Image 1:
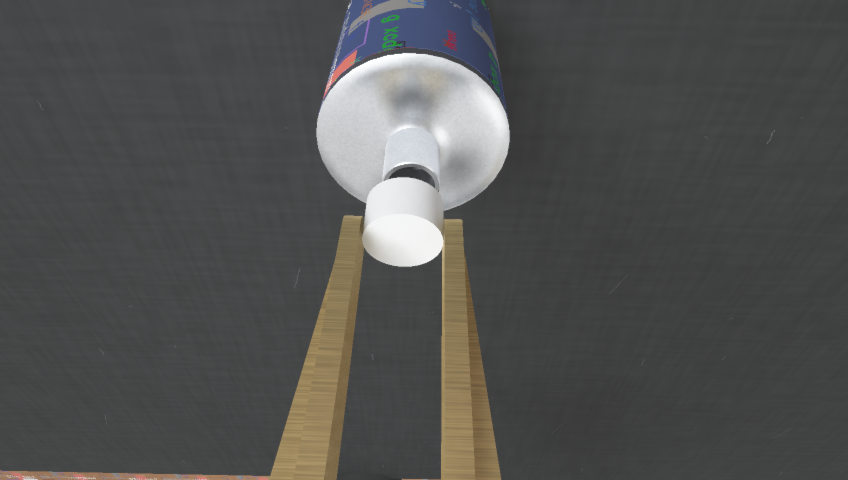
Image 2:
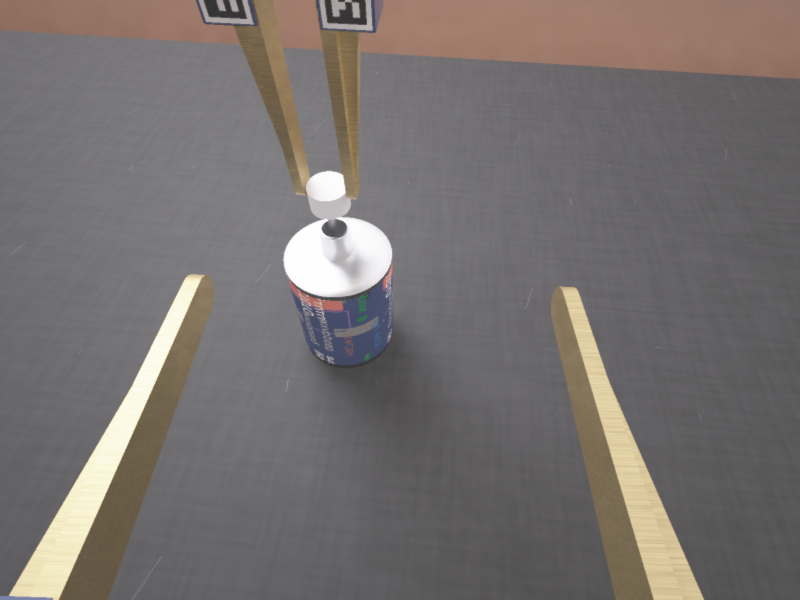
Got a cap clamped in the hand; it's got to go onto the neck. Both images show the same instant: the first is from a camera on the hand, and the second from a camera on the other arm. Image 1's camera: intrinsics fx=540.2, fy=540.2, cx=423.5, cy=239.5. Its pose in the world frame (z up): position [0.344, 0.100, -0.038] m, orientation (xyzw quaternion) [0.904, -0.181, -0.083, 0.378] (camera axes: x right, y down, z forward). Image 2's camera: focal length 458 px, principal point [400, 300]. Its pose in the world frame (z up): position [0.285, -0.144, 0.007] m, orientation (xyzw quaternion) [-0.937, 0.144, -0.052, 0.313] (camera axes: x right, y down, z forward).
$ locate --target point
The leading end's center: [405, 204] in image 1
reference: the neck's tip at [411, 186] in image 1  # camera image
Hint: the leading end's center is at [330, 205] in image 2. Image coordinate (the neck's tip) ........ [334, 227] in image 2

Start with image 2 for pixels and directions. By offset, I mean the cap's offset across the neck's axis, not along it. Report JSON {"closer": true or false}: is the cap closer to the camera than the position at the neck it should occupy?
{"closer": false}
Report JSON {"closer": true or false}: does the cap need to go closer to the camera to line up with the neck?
{"closer": true}
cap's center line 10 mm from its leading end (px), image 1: [403, 235]
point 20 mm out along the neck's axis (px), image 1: [408, 240]
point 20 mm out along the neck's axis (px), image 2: [329, 195]
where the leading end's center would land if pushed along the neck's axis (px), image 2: [333, 222]
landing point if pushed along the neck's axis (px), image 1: [406, 176]
